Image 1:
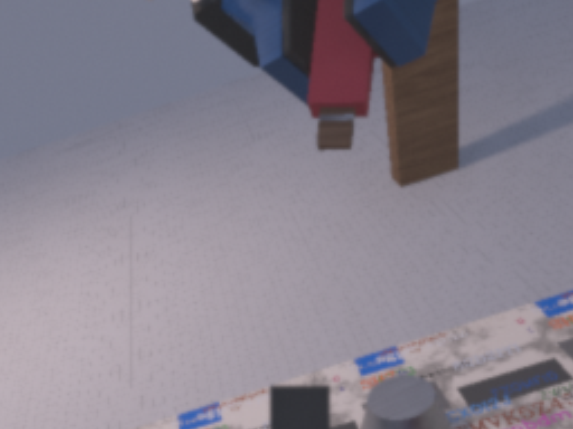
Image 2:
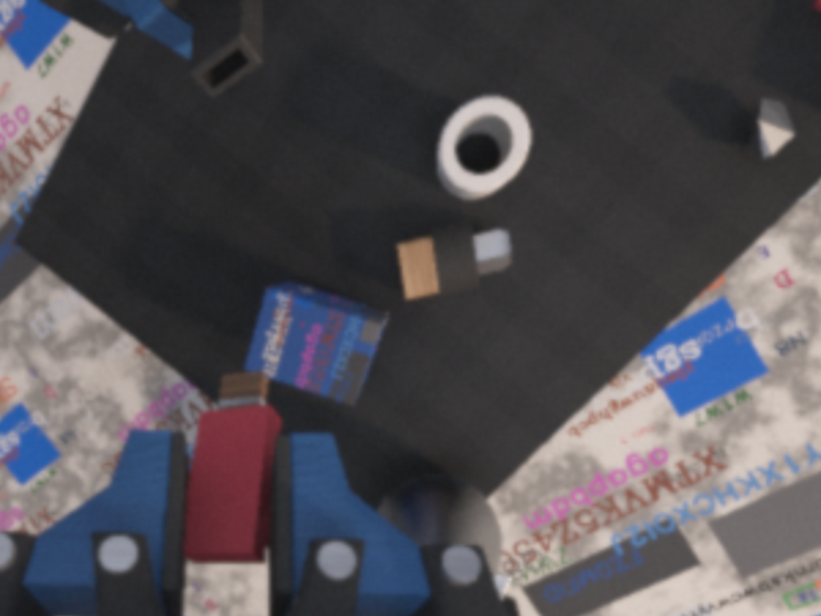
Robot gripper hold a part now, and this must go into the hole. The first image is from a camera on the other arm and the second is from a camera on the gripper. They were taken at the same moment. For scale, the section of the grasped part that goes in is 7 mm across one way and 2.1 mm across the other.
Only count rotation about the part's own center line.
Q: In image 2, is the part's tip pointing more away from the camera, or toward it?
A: Away
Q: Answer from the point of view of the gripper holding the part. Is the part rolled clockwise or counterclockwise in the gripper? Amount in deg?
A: Counterclockwise, 24.7 deg
